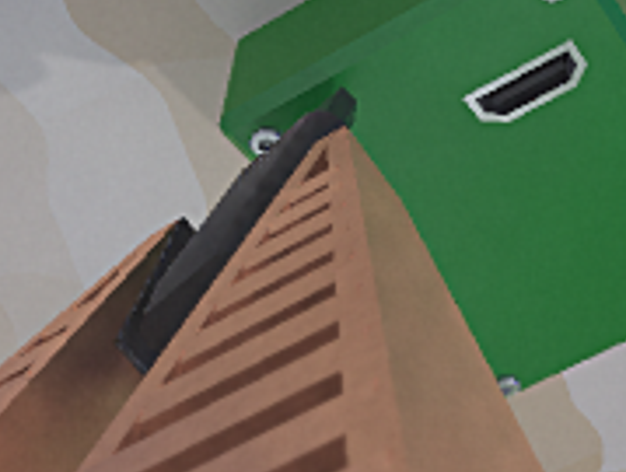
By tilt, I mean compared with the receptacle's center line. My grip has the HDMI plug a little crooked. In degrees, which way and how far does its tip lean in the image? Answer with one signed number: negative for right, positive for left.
-11°

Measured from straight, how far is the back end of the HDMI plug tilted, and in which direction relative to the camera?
16°, toward the camera

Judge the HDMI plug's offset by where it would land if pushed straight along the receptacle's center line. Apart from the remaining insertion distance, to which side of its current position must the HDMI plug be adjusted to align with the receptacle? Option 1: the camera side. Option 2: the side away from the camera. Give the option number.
1

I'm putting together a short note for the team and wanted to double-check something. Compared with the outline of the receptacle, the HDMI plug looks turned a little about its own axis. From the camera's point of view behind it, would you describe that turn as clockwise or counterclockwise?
Counterclockwise

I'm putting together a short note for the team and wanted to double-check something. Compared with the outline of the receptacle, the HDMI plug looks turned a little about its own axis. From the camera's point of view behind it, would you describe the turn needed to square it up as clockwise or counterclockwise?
Clockwise

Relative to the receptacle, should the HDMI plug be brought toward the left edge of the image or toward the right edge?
It should be brought toward the right edge.

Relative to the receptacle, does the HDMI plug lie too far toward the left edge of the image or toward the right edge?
It lies too far toward the left edge.

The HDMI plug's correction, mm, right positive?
28.1 mm
